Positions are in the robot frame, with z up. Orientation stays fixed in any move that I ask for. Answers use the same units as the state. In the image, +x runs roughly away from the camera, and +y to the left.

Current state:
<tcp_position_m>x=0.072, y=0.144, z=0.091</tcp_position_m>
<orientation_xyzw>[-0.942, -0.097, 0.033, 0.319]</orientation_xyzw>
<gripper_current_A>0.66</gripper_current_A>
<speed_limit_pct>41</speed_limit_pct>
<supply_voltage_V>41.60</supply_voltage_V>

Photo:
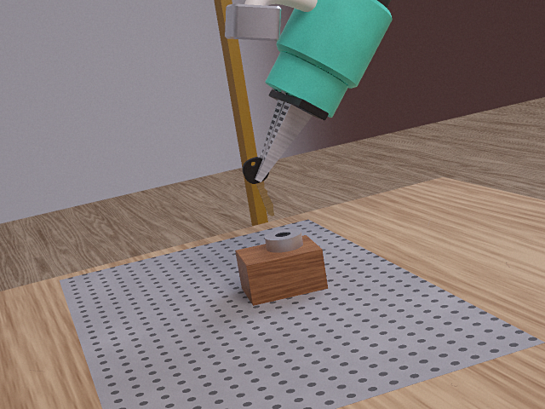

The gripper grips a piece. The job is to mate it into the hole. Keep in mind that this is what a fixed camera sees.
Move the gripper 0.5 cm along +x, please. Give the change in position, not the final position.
x=0.005, y=0.000, z=0.000
